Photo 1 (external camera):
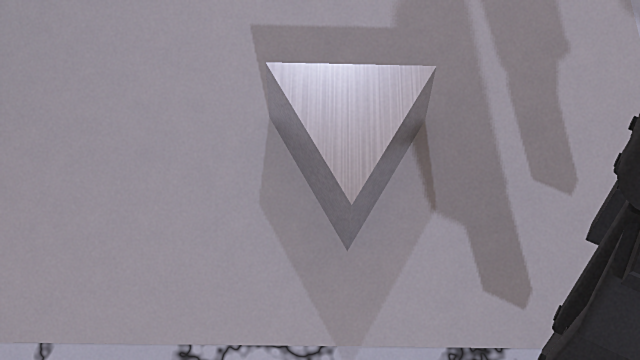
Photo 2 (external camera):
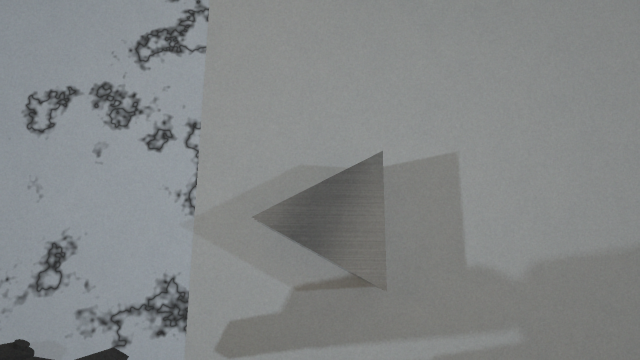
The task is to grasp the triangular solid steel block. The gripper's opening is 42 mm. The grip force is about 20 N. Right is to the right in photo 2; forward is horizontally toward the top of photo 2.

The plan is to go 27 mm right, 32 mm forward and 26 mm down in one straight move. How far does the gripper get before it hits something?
All the way
